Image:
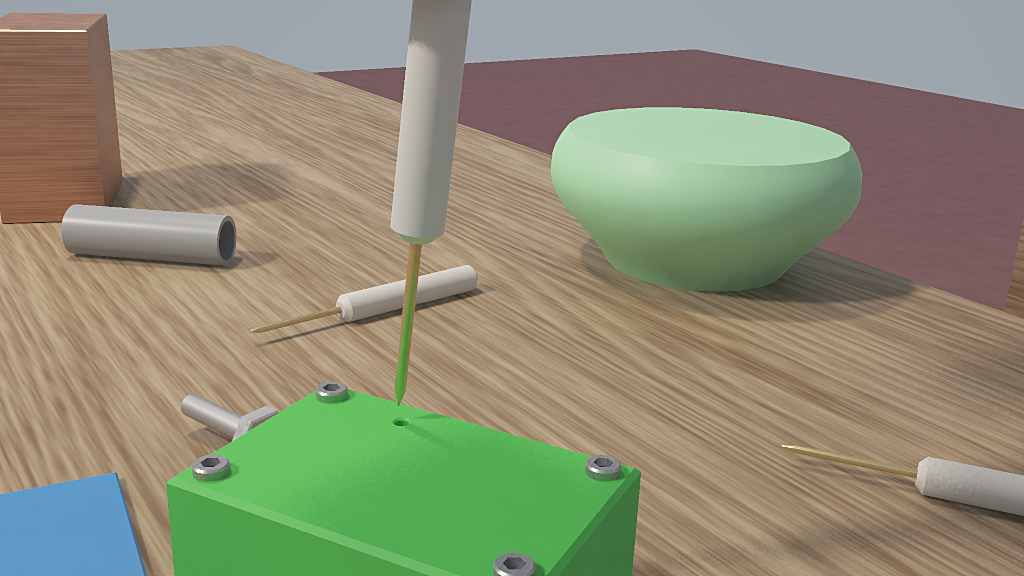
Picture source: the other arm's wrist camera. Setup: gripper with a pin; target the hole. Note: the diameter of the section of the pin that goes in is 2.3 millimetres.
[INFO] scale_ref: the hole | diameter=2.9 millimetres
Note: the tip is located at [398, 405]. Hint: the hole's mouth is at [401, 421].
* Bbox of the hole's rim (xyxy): [394, 418, 409, 425]
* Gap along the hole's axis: 0.0031 m
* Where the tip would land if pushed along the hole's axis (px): [398, 419]

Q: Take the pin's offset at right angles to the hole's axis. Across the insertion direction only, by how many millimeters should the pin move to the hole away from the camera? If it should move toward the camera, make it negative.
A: -0.9 mm

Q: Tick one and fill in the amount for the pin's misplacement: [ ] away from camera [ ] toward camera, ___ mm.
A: Away from camera, 0.9 mm

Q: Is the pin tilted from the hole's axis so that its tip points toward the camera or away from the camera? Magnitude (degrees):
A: 1.5° away

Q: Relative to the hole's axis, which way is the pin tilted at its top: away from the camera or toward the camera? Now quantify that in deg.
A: 1.5° toward

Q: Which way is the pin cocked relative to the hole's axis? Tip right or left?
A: Left

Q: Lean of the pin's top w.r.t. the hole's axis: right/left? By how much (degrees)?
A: 5.6° right

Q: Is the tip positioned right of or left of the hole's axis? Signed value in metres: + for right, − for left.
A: -0.0007
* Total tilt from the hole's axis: 5.8°
